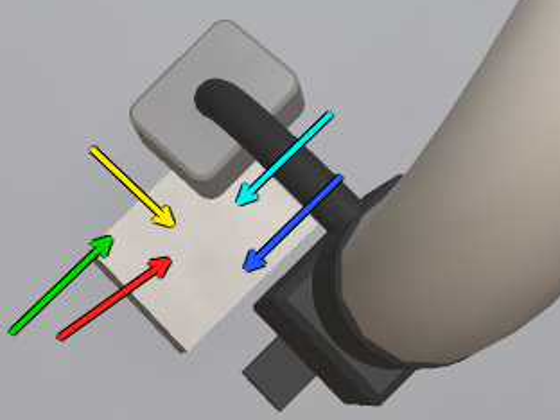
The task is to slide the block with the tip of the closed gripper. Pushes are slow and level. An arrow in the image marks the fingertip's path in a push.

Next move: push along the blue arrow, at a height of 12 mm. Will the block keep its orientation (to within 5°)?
No.
